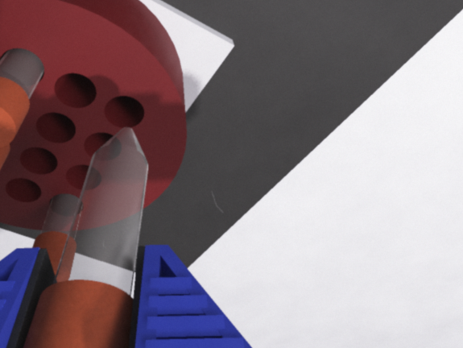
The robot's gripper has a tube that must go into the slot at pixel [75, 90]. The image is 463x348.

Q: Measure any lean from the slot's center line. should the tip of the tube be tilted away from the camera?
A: yes

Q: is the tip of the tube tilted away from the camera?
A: no

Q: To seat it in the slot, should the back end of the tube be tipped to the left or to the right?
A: right

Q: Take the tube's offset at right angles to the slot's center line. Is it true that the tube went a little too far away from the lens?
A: No

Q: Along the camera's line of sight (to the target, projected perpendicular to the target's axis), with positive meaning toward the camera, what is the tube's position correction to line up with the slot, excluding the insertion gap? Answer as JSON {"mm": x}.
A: {"mm": -17}

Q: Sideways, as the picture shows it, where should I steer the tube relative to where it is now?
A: Further left
